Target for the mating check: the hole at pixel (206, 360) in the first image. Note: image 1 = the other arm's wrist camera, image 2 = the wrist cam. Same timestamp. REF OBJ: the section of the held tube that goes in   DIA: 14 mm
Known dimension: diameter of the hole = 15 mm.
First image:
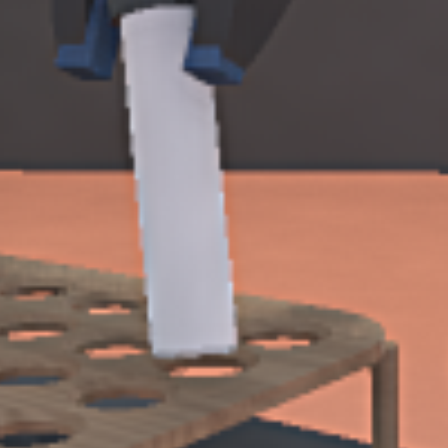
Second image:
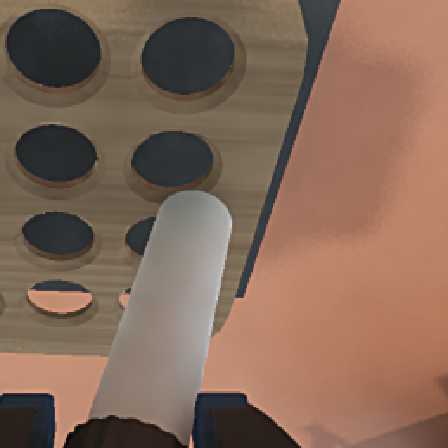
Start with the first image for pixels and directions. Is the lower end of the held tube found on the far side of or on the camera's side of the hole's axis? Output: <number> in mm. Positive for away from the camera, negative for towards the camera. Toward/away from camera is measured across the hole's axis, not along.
-9.9
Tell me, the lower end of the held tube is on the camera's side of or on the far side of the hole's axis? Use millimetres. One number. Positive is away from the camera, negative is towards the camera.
-9.9
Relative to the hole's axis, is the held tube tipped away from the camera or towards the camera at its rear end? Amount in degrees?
away, 16.9°
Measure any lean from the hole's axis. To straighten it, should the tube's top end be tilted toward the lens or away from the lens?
Toward the lens, 16.9 degrees.
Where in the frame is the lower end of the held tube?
x=195, y=355
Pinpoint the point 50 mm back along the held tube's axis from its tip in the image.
x=166, y=52
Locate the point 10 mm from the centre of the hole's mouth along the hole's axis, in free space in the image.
x=204, y=303
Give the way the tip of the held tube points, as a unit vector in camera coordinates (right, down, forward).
[0.09, 0.99, -0.07]
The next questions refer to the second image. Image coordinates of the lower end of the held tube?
x=195, y=219
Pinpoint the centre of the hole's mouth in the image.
x=172, y=169
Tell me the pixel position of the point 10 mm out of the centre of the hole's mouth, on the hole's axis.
x=175, y=208
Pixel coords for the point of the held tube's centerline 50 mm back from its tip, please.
x=140, y=424
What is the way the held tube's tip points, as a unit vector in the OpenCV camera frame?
[0.21, -0.65, 0.73]
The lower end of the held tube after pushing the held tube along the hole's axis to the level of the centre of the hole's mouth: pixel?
x=193, y=205
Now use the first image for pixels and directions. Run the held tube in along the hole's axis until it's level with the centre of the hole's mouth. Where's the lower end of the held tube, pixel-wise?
x=196, y=378
